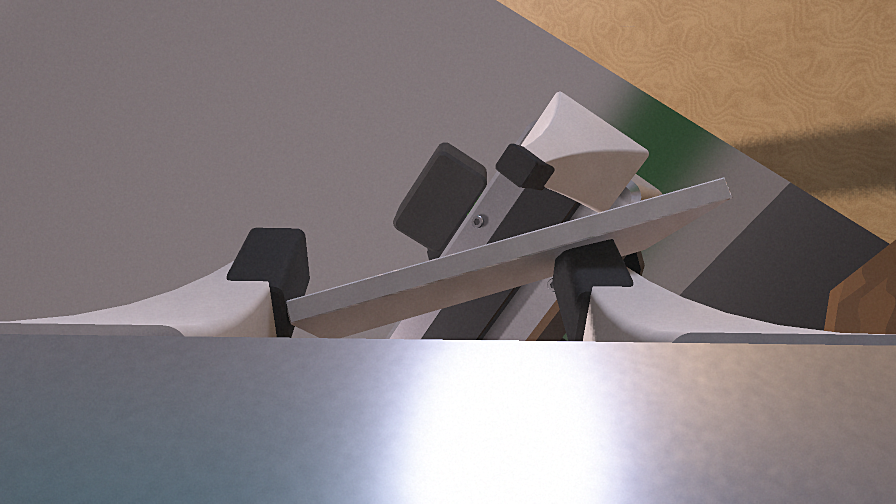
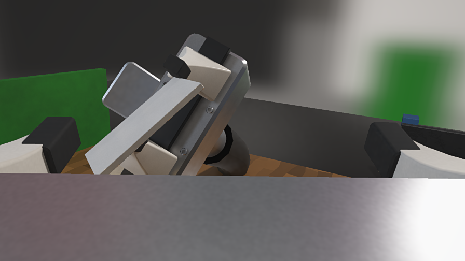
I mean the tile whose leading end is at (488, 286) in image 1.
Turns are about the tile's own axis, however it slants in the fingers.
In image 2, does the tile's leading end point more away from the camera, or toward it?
Toward
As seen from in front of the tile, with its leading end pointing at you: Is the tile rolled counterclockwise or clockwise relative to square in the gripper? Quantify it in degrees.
Clockwise, 17°
